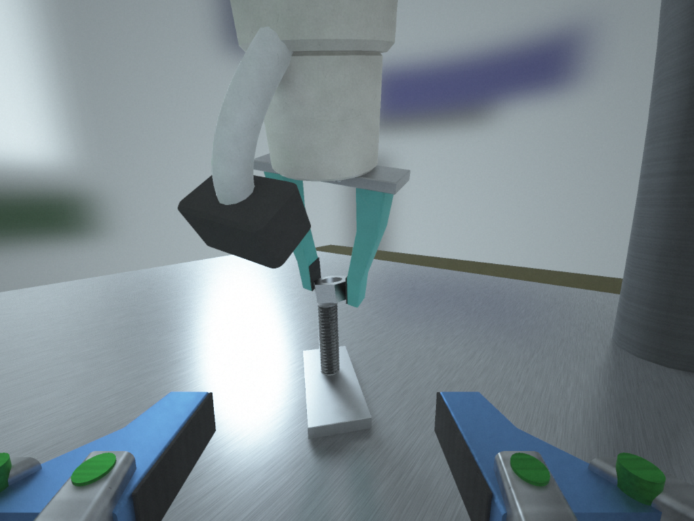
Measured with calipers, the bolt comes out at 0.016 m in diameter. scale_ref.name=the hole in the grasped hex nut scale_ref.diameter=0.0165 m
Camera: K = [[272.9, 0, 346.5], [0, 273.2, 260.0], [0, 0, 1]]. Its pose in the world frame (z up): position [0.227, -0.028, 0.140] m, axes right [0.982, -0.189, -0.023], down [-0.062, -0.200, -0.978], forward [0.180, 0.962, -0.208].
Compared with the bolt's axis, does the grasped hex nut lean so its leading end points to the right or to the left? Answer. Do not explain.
Right
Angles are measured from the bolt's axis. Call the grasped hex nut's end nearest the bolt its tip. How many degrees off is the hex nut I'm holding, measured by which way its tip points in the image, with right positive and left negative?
4°
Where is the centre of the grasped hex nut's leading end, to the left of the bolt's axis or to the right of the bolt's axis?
Right
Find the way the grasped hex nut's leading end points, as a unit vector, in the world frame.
[0.07, -0.05, -1.00]
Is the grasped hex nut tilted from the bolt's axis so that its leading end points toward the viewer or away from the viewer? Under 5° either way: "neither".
neither
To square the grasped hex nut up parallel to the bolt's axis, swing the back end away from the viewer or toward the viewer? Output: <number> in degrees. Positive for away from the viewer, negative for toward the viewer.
-2
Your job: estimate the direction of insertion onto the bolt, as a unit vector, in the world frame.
[0.00, 0.00, -1.00]
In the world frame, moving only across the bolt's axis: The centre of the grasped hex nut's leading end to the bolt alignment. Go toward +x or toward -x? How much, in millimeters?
-x, 4.4 mm
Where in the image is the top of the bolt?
(327, 302)
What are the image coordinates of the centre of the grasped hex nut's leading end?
(333, 297)
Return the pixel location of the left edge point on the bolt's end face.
(317, 302)
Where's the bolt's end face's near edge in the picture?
(327, 305)
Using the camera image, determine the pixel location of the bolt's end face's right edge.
(336, 302)
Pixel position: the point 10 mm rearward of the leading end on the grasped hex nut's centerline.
(331, 284)
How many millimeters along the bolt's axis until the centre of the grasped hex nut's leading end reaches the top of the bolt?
4.6 mm
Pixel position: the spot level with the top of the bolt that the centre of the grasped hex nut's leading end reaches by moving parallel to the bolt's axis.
(333, 303)
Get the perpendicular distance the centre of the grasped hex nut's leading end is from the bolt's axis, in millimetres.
5.4 mm
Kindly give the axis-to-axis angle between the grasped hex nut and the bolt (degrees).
5°
